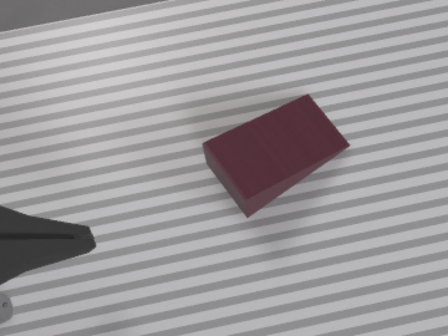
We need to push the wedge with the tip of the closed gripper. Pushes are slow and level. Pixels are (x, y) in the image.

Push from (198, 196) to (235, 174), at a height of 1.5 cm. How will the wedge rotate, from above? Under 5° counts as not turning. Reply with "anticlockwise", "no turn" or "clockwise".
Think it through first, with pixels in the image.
In the image, it goes mostly right.
The center of mass is at (263, 158).
The push's line passes through the center of mass.
Pushing right, through the center of mass, slides it with almost no turn.
Answer: no turn
